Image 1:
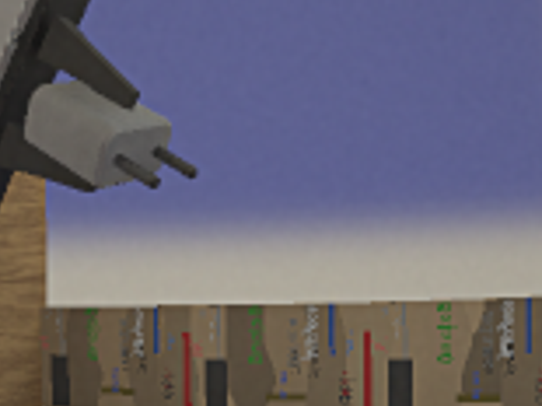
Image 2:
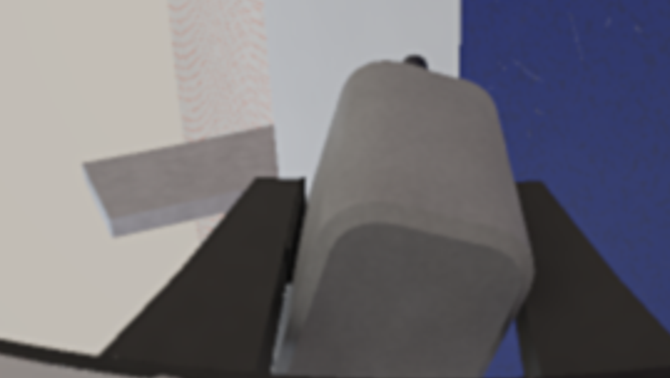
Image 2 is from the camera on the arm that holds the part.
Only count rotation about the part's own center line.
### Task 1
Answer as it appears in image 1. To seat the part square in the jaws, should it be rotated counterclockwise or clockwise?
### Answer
Clockwise
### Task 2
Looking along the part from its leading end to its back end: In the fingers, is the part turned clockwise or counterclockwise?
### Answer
Counterclockwise
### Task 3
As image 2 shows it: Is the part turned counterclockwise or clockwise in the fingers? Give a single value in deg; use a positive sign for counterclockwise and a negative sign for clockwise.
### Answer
-16
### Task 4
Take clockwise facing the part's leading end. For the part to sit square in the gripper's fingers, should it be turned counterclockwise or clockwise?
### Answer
Clockwise
